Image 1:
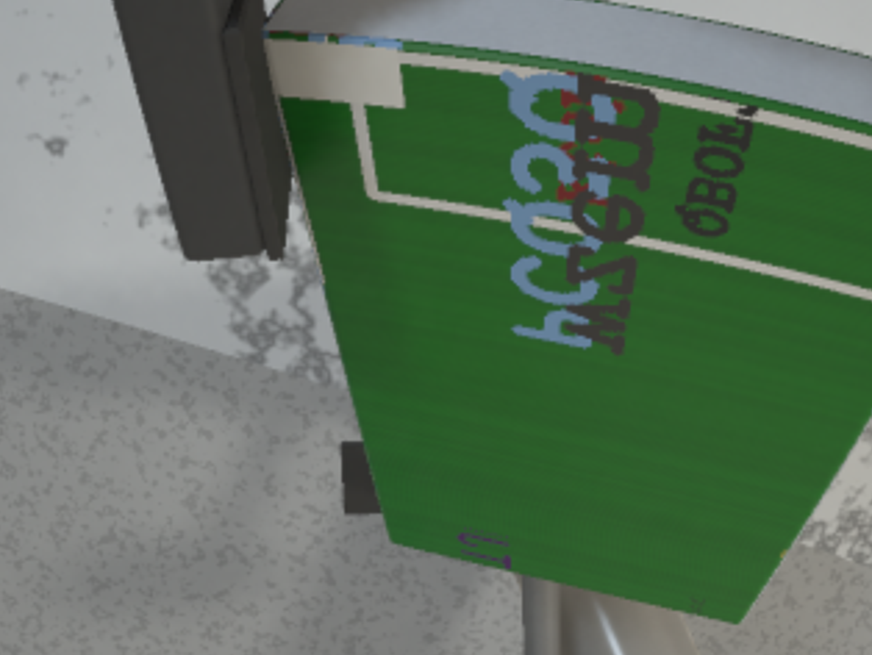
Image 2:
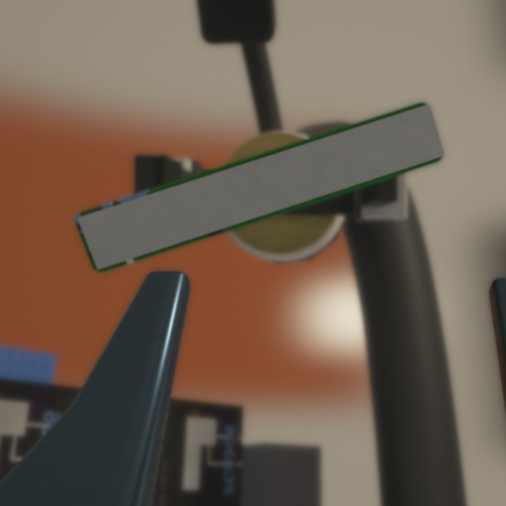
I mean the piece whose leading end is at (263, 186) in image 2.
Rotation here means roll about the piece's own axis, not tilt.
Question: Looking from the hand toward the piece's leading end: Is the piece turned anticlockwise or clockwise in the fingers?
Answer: Clockwise
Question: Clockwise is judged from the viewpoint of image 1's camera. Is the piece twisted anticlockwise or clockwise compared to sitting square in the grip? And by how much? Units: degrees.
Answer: 19° clockwise
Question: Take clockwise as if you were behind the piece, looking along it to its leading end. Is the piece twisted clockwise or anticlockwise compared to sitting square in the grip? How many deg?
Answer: 19° clockwise
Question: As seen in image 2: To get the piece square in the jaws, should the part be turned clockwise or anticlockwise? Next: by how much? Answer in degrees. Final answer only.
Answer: 19° clockwise
